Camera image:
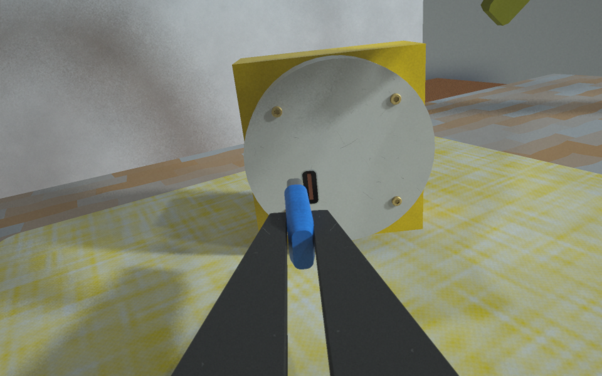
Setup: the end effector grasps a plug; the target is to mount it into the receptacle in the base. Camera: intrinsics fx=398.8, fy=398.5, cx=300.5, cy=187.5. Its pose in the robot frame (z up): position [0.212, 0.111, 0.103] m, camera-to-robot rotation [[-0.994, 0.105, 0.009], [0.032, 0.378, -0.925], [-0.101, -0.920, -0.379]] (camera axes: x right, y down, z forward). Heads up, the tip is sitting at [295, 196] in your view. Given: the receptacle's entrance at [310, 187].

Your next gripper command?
Tilt the plug's tail end 2 degrees left and 3 degrees closer to the camera, pivoting on its tip. Roll it 3 degrees counterclockwise, as seen from its tail end. Shift the plug 6.7 mm right and 5.1 mm farther from the camera. Then guide it straight in.

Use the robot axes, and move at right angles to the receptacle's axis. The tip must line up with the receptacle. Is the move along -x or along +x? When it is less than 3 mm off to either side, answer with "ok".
-x

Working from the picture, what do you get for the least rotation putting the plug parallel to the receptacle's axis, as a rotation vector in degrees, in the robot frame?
[3, 0, -2]

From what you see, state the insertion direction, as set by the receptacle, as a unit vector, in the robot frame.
[0.00, -1.00, 0.00]
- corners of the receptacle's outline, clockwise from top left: [301, 171], [315, 170], [318, 203], [305, 204]
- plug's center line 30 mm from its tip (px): [300, 236]
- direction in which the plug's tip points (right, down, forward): [-0.08, -0.42, 0.90]
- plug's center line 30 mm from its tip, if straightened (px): [296, 233]
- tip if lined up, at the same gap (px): [313, 206]
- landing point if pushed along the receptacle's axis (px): [294, 178]
